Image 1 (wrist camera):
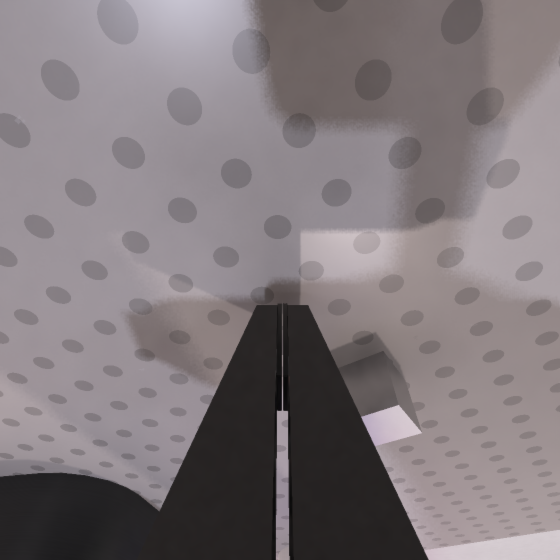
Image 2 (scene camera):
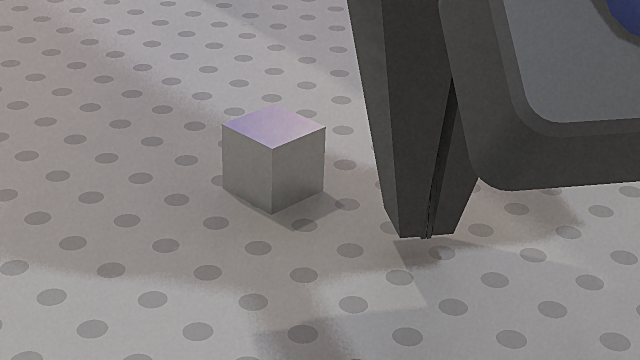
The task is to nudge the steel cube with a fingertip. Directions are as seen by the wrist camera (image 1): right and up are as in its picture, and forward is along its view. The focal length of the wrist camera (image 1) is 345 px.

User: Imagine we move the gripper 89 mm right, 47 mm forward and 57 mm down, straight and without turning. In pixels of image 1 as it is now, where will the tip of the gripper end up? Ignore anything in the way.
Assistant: (486, 440)

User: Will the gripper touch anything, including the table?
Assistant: Yes.

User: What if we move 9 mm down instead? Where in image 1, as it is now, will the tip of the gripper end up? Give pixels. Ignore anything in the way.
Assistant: (282, 351)

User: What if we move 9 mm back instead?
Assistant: (282, 325)

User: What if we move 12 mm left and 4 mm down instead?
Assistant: (242, 335)

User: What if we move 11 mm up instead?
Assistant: (282, 285)

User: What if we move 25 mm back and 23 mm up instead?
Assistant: (283, 232)

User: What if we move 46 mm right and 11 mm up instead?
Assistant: (436, 285)
